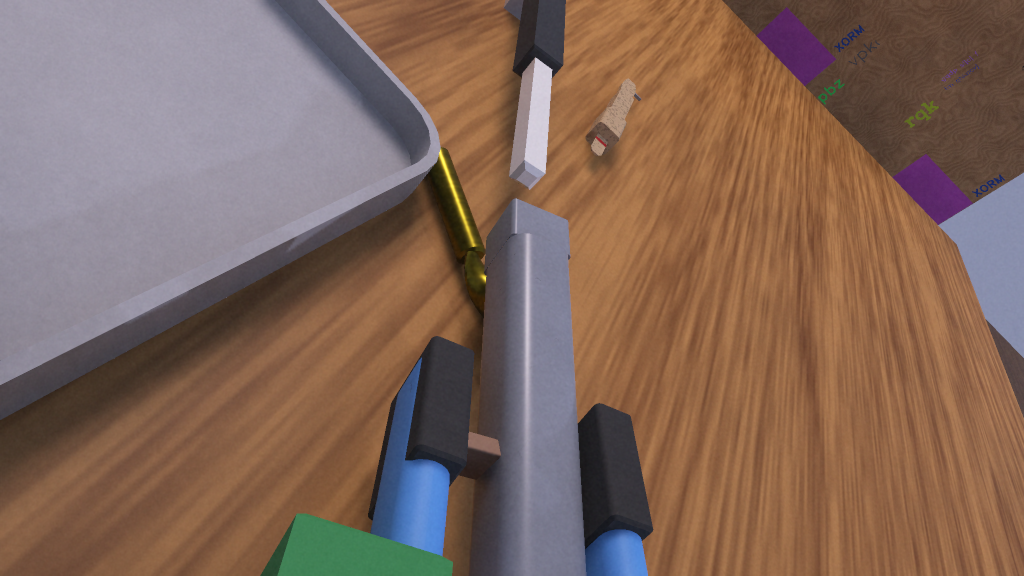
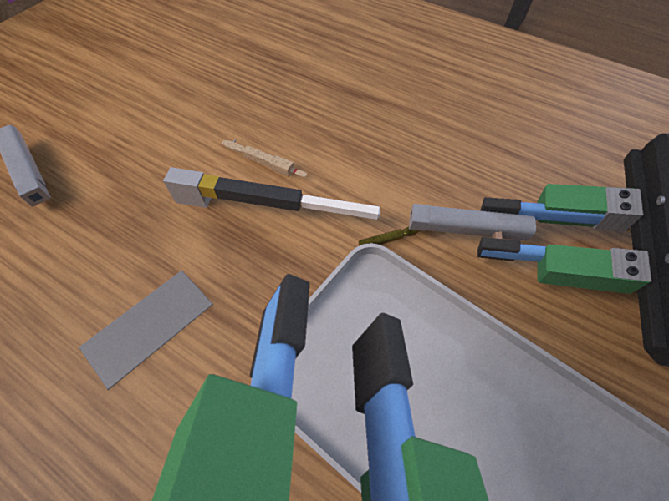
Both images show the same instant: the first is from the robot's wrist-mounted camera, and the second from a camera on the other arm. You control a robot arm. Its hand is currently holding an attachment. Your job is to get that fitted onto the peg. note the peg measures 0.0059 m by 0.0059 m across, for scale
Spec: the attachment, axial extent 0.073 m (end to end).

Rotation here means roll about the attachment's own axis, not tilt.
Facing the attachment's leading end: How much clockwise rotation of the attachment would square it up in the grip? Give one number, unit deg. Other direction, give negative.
-1
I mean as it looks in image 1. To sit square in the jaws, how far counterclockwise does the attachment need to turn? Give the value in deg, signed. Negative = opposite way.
-1
